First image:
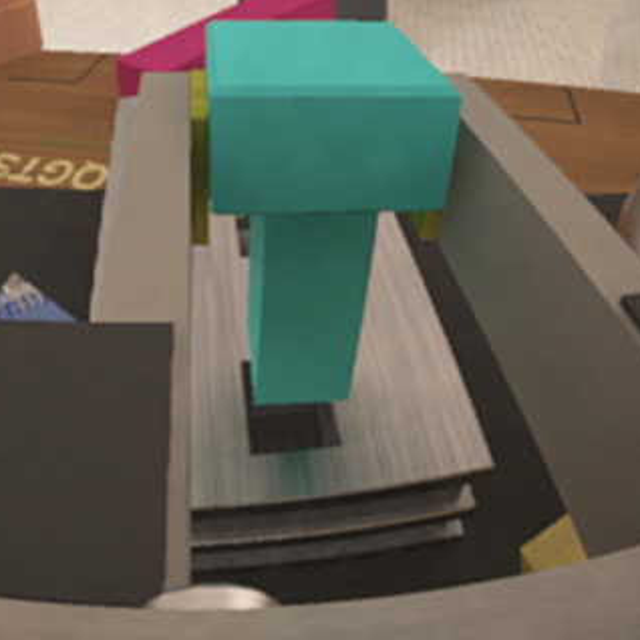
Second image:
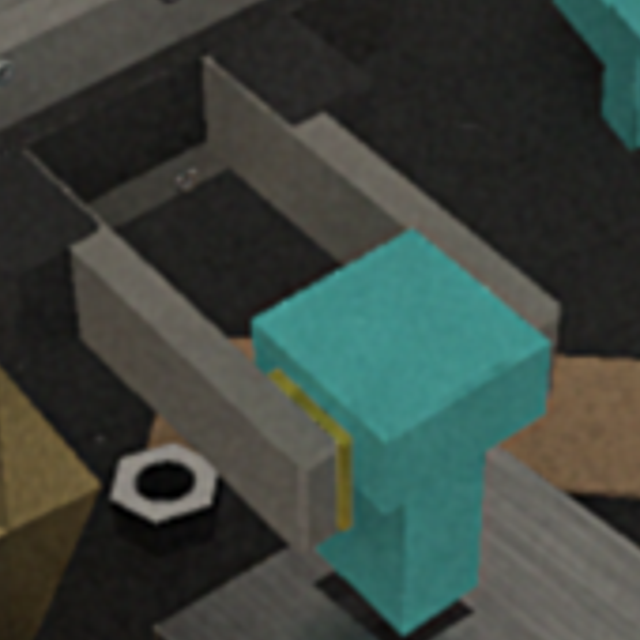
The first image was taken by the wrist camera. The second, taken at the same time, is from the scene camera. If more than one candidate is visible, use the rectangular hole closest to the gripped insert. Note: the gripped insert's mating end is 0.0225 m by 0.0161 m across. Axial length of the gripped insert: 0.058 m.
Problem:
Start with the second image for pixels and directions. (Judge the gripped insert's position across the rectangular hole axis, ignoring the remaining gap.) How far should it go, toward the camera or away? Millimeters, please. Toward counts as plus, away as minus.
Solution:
-2.8 mm

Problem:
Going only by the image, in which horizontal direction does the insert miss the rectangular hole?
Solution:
Rightward

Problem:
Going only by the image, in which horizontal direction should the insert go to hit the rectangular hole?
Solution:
Leftward

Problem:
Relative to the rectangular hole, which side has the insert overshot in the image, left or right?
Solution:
Right

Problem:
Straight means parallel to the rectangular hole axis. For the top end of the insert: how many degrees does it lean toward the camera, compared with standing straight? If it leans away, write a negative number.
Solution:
+7.1°
